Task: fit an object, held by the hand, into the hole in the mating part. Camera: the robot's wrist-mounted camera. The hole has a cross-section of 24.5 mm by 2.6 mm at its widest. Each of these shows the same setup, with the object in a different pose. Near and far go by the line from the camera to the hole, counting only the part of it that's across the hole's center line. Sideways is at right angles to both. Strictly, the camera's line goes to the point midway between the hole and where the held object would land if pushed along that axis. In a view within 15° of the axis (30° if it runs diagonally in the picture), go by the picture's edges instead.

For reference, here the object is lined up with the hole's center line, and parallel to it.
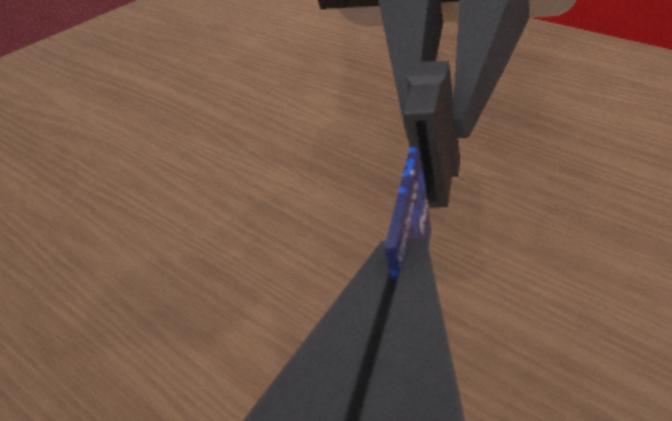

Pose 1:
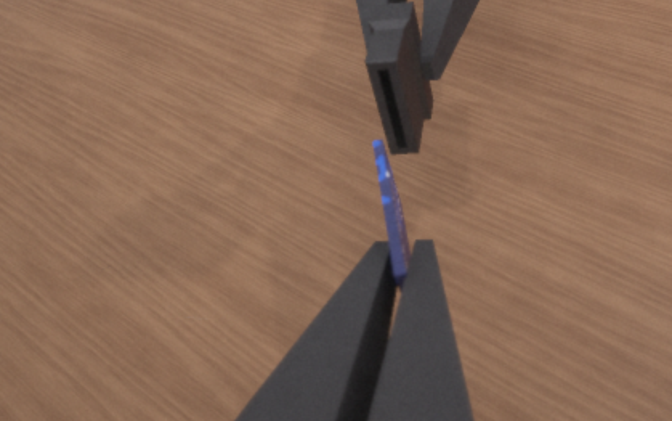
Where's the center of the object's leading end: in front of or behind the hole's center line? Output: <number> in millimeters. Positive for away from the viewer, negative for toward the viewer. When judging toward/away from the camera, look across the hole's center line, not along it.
4

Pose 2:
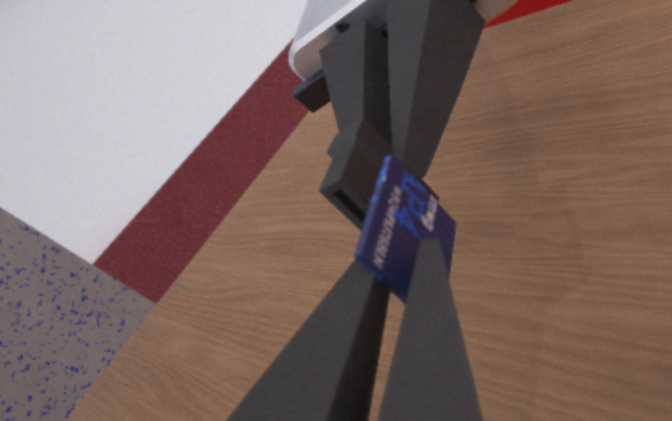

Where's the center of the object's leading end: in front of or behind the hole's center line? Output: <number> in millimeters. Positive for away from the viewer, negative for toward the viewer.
-14

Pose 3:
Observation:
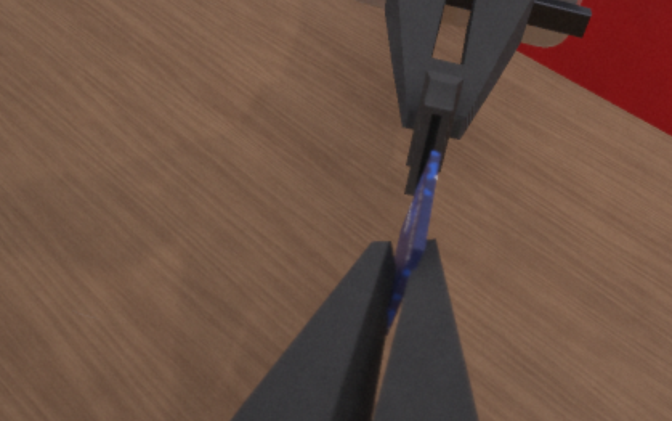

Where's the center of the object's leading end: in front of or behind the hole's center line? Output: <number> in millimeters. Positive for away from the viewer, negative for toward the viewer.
-2

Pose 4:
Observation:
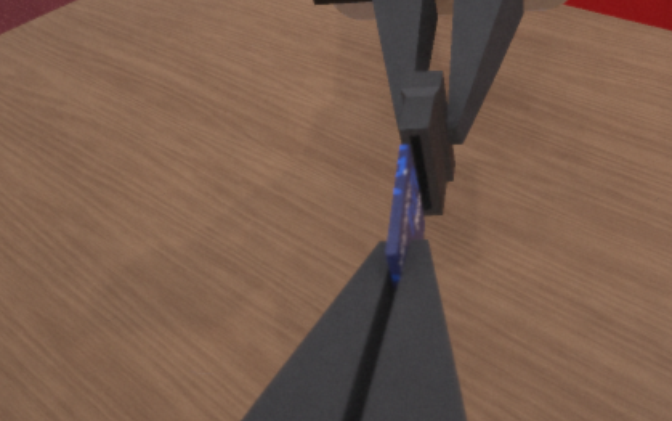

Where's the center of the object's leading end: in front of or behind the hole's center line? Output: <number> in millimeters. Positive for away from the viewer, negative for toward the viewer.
-6

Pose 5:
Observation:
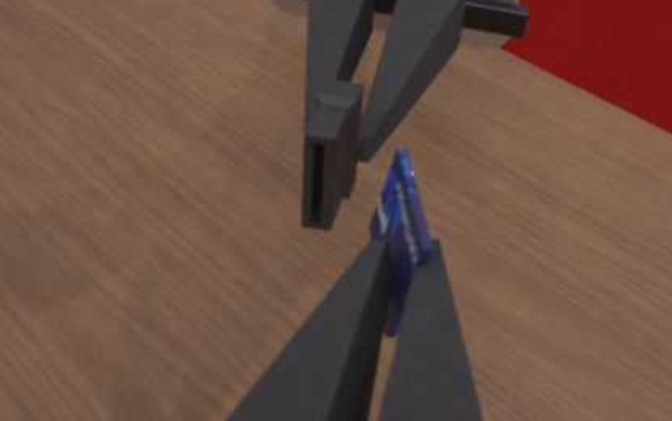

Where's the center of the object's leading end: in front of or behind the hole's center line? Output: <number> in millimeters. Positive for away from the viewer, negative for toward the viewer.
-11
